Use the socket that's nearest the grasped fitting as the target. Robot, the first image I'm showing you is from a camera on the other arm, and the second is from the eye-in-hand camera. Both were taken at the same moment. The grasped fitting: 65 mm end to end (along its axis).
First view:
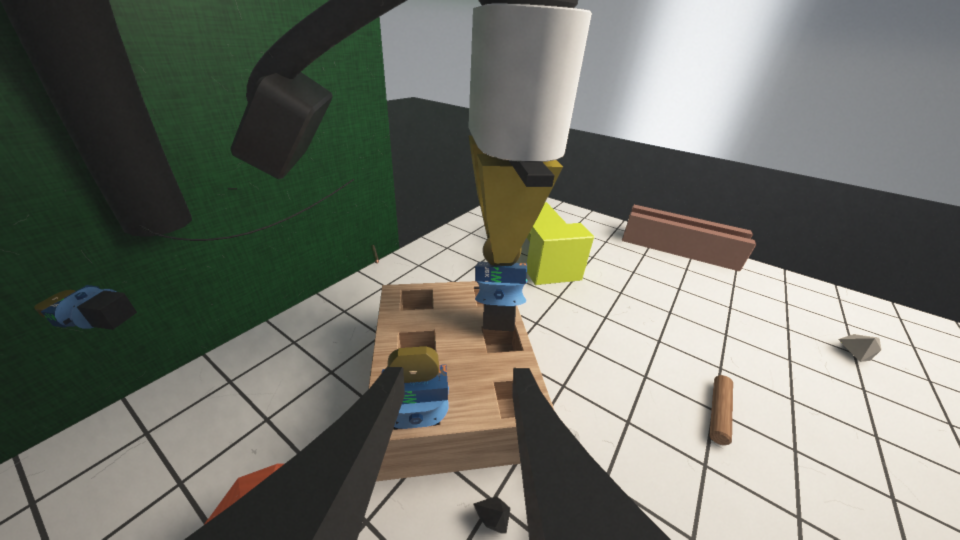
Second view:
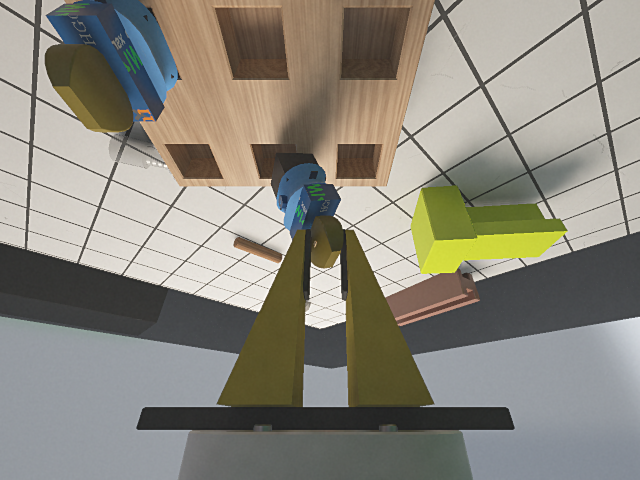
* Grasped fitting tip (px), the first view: (499, 324)
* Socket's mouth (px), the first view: (501, 338)
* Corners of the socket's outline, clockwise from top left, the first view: (481, 326), (514, 324), (522, 350), (487, 352)
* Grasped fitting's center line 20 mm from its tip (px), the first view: (500, 298)
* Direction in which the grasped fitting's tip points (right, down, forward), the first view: [-0.01, 0.97, 0.24]
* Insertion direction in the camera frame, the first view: [-0.06, 0.82, 0.57]
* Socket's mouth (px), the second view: (276, 162)
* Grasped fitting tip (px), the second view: (290, 168)
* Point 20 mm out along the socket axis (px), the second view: (272, 187)
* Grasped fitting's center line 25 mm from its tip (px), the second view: (304, 198)
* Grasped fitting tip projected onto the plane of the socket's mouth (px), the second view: (291, 162)
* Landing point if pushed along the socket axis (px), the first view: (499, 329)

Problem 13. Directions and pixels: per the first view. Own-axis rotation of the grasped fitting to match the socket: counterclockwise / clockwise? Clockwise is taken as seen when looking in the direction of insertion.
Counterclockwise

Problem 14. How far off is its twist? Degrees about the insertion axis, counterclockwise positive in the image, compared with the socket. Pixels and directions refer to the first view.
-18

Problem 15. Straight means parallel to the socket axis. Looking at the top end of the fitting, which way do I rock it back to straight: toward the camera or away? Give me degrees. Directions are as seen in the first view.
Toward the camera, 20°

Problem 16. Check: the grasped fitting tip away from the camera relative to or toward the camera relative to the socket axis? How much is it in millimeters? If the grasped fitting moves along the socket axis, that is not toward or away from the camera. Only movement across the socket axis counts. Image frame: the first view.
Away, 8.3 mm

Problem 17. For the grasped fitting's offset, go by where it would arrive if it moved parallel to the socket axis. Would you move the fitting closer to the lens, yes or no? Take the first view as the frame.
Yes

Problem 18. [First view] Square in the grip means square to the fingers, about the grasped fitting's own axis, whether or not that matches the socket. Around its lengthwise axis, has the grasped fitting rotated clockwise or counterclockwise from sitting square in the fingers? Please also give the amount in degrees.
Clockwise, 18 degrees

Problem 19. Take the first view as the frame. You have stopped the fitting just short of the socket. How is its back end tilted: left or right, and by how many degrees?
Left, 5°

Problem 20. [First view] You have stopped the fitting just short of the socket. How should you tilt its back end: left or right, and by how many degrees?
Right, 5°

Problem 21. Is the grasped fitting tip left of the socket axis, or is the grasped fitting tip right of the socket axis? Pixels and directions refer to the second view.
Right

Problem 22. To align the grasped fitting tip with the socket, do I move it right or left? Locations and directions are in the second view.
Left
